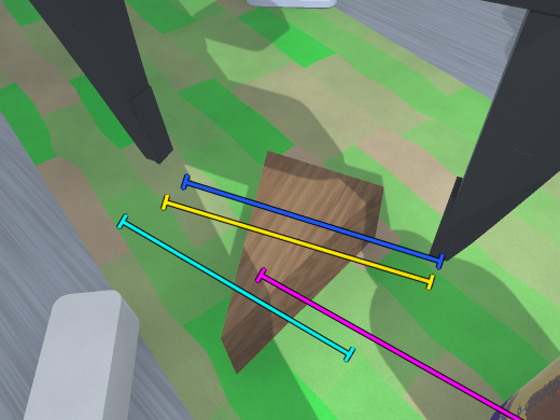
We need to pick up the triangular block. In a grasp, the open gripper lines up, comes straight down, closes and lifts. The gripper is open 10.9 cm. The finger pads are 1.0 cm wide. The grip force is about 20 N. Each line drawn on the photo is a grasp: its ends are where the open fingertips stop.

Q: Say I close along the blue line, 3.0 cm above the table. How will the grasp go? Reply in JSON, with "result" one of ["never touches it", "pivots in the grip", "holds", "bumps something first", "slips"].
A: {"result": "holds"}
